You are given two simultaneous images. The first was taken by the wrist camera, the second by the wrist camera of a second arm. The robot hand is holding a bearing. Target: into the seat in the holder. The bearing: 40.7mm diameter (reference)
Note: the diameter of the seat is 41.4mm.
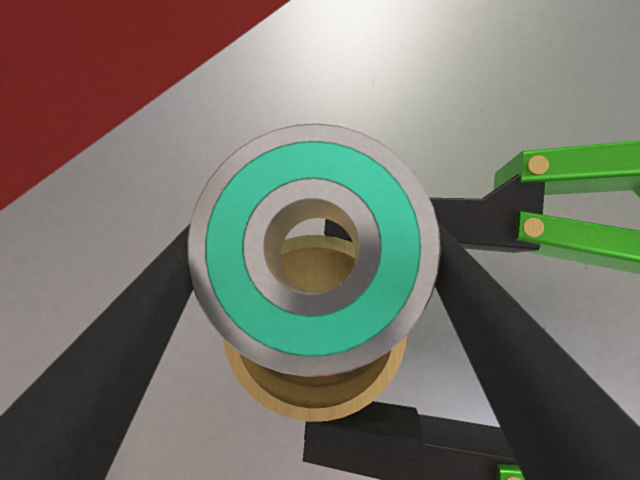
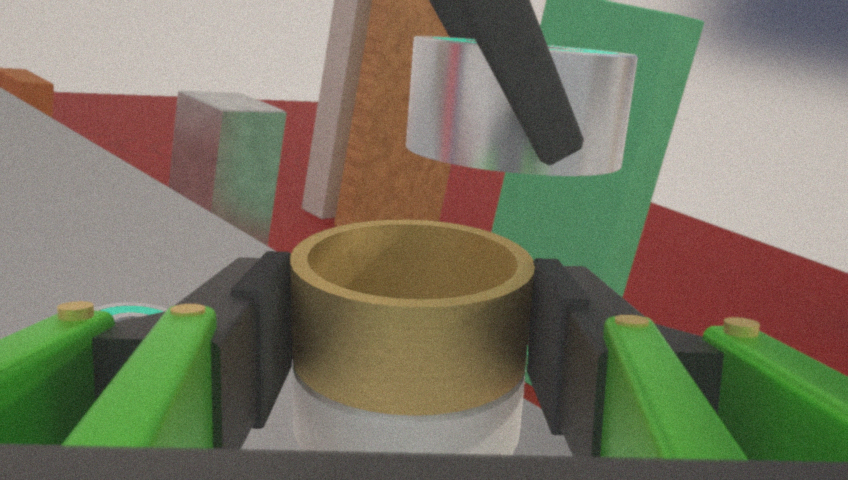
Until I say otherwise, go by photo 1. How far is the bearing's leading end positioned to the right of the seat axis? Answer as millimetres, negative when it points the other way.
0.6

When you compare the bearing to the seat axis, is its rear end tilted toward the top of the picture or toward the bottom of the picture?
Up

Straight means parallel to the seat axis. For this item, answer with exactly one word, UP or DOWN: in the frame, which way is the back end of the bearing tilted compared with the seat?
UP

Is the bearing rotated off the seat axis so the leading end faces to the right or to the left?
Right

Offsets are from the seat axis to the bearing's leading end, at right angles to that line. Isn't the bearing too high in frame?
Yes

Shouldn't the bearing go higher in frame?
No

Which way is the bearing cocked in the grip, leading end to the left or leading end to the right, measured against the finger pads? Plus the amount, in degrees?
Right, 3°
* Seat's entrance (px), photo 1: [314, 327]
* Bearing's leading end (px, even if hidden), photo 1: [317, 254]
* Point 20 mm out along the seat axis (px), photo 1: [314, 342]
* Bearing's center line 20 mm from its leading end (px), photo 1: [311, 246]
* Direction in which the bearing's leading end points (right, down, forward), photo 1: [0.06, 0.10, 0.99]
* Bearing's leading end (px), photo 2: [512, 153]
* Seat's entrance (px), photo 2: [412, 257]
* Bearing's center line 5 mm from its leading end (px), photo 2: [515, 127]
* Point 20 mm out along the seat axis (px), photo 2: [416, 158]
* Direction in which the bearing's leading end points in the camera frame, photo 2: [-0.08, 0.96, 0.27]
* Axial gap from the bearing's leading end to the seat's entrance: 21.2 mm
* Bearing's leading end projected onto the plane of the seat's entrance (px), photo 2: [504, 258]
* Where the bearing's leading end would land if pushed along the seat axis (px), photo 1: [317, 256]
